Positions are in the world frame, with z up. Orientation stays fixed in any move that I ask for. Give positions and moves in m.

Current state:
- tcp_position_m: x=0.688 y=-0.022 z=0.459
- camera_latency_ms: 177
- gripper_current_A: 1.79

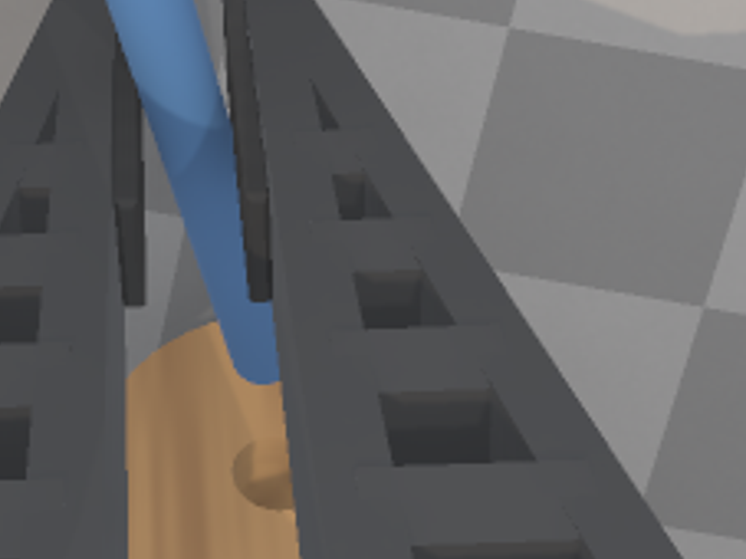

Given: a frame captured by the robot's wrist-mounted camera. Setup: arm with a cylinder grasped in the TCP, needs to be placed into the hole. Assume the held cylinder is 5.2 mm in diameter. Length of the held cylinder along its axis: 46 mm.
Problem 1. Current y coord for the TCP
-0.022 m

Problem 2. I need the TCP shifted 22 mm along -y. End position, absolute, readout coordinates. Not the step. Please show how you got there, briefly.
Now at x=0.688 y=-0.022 z=0.459
Move by x=0.000 y=-0.022 z=0.000
x: 0.688 + 0.000 = 0.688
y: -0.022 - 0.022 = -0.044
z: 0.459 + 0.000 = 0.459
Final answer: x=0.688 y=-0.044 z=0.459
